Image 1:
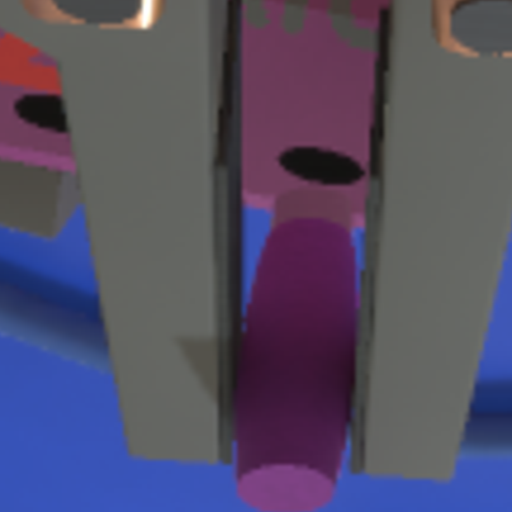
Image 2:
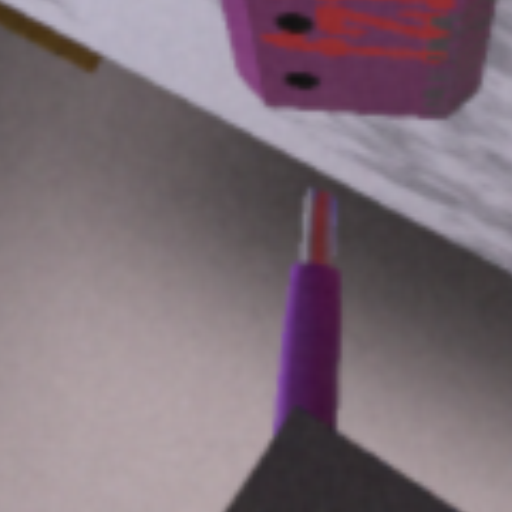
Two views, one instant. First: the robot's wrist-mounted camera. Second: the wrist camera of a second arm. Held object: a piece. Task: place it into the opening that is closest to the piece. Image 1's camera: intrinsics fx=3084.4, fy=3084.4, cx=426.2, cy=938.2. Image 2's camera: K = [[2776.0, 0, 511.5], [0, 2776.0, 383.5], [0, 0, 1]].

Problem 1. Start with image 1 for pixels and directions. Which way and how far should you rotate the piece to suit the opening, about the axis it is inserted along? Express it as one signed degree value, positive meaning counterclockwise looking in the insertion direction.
-12°
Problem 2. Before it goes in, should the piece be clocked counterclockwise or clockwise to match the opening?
clockwise
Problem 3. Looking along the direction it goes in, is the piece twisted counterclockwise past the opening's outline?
Yes.
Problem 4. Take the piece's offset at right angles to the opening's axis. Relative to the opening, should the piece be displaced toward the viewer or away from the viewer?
Away from the viewer
